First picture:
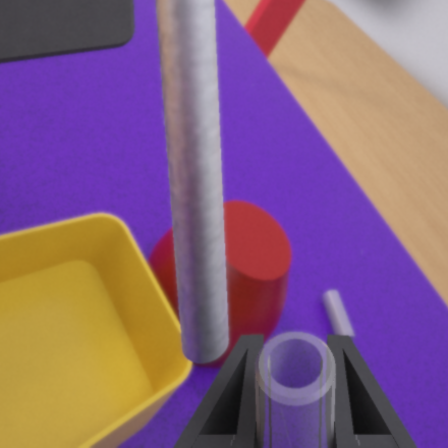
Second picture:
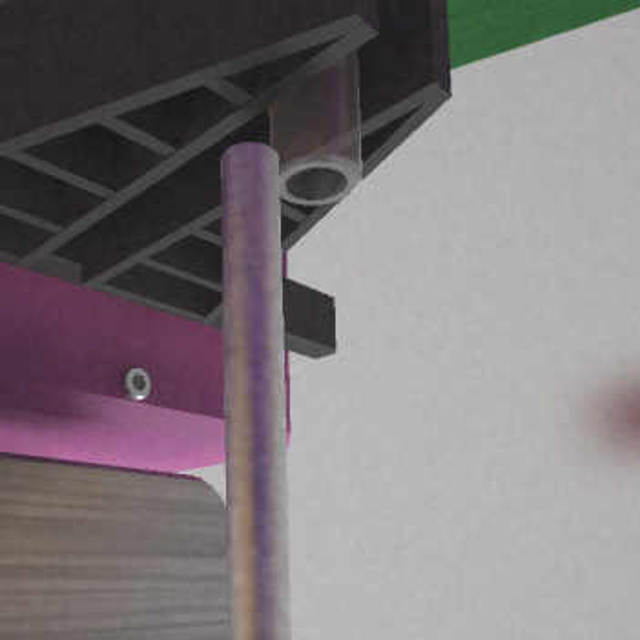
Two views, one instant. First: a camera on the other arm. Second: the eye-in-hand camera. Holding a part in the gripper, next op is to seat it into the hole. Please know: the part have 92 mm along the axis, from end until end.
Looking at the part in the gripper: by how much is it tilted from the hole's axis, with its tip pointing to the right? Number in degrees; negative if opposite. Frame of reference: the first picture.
0

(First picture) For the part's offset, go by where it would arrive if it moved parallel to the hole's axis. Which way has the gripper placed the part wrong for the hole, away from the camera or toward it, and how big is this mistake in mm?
Away from the camera, 1.9 mm.

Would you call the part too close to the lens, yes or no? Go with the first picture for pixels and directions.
No

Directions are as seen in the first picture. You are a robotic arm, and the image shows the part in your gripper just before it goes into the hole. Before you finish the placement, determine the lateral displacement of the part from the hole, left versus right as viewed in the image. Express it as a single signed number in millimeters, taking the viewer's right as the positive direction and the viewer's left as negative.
-8.8 mm

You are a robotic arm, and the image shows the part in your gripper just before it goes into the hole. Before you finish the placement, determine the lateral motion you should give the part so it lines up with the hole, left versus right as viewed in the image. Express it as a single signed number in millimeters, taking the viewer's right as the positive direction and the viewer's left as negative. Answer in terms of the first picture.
+8.8 mm

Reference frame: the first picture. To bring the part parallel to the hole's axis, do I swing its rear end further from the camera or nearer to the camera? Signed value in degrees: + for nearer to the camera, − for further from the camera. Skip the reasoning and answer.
0
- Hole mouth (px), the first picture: (295,362)
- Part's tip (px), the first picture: (205,342)
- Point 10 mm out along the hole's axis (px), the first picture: (295,276)
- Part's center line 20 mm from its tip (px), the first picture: (194,158)
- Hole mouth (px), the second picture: (316,184)
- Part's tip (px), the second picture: (249,159)
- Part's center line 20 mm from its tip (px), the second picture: (255,405)
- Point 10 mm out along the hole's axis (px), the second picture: (319,292)
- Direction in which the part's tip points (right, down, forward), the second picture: [-0.02, -0.99, 0.14]
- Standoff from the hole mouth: 1.7 mm
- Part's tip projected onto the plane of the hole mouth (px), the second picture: (249,140)
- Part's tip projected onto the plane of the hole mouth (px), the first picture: (206,356)
